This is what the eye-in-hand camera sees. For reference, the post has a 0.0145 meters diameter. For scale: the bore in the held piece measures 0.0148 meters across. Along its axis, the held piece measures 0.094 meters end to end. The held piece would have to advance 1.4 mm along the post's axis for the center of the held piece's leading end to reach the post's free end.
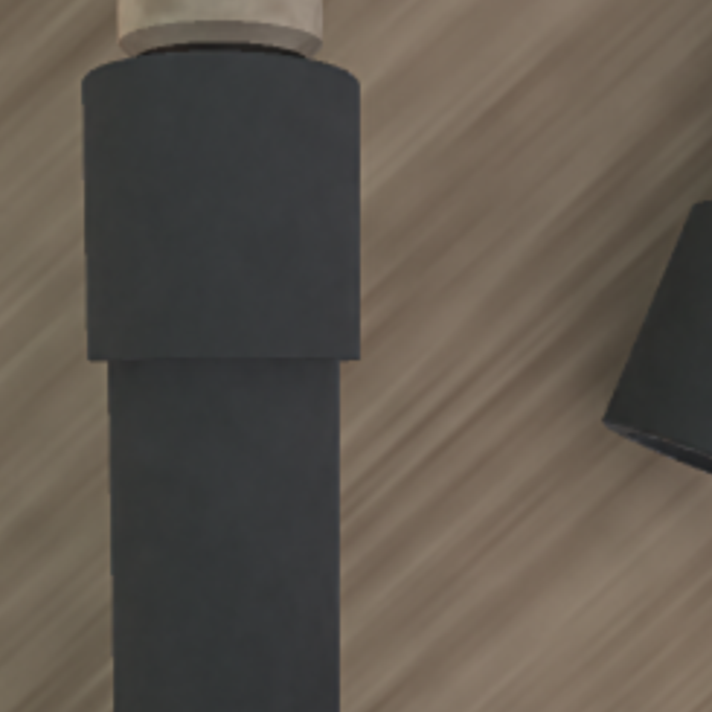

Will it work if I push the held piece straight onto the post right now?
Yes. It's lined up and straight, so push it straight on.
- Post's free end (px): (221, 61)
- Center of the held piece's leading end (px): (221, 82)
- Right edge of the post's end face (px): (307, 62)
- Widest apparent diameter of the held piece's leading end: 278 px
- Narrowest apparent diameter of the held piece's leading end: 58 px
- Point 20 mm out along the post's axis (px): (224, 345)
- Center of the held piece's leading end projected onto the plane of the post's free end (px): (221, 61)
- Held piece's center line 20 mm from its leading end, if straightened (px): (225, 365)
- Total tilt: 0°
